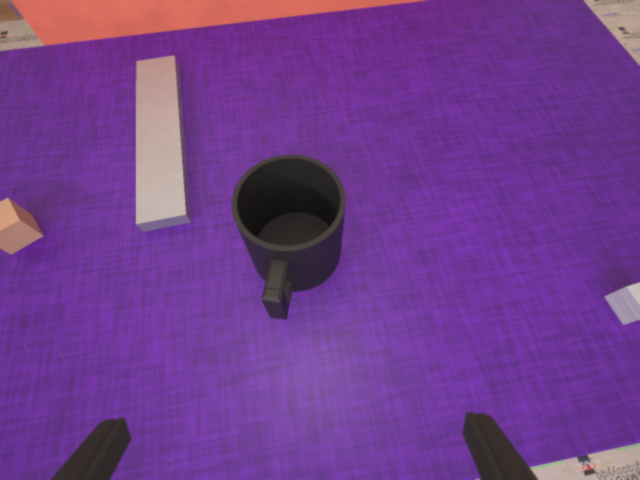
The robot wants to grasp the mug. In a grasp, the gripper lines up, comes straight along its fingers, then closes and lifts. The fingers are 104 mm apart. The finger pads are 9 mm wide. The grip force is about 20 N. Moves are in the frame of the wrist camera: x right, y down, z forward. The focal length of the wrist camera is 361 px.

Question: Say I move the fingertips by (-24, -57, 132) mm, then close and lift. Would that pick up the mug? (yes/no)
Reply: yes

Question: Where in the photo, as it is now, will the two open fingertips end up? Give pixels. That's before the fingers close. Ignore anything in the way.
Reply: (196, 241) and (350, 238)
